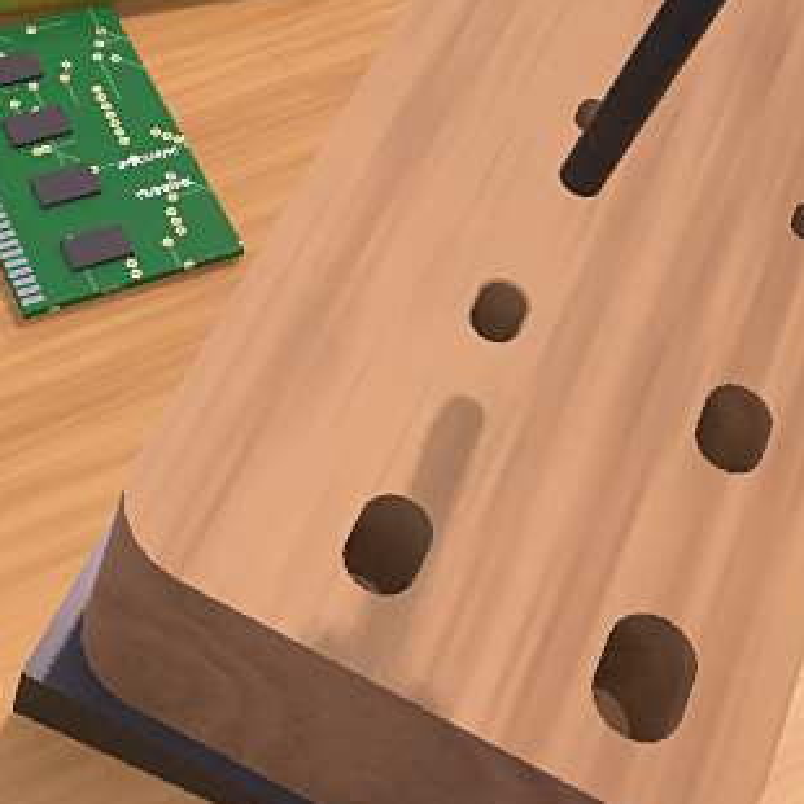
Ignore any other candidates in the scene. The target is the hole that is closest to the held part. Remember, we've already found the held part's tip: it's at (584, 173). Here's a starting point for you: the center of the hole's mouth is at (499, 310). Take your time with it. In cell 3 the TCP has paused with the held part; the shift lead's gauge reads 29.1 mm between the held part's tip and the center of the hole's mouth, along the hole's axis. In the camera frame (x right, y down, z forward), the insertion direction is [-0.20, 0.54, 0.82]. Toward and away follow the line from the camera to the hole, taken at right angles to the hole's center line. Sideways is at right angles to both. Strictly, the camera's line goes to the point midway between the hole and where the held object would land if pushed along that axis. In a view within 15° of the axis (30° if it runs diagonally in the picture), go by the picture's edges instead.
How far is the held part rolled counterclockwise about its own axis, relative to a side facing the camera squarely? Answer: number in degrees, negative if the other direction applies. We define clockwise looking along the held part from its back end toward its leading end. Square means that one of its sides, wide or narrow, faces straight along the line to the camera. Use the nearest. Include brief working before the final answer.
Across its leading end, its midline runs from (569, 163) to (600, 183)
Square to the camera, that would run from (569, 163) to (600, 182)
So it's rolled about 2° clockwise
Answer: -2
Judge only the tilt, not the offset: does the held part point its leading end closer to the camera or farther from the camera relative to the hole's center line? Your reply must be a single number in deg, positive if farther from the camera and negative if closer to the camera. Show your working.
If it were straight, the held part would be seen about 44° from end-on
It's seen about 45° from end-on
Its back end leans 45 - 44 = 1° farther from the camera, so its leading end points closer to the camera
Answer: -1
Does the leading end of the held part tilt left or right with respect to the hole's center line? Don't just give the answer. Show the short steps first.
Leading end at (584, 173)
20 mm back along its center line: (656, 62)
If it were straight, that would be at (648, 61)
The difference has a component of 6.7 px right
At about 9.27 px/mm, that's 6.7 / 9.27 = 0.7 mm
Its back end leans asin(0.7 / 20) = 2° that way, so its leading end points left
Answer: left
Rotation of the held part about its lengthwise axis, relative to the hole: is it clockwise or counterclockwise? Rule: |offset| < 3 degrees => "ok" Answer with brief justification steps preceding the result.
Across its leading end, its midline runs from (569, 163) to (600, 183)
Matched to the hole, that would run from (568, 164) to (601, 181)
So it's rolled about 7° clockwise
Answer: clockwise
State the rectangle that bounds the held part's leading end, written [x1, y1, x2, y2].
[562, 150, 607, 195]
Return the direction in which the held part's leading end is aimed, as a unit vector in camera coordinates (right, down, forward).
[-0.24, 0.54, 0.81]
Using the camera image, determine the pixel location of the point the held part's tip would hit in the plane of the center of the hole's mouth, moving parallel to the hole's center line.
(506, 309)
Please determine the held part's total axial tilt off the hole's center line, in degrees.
2
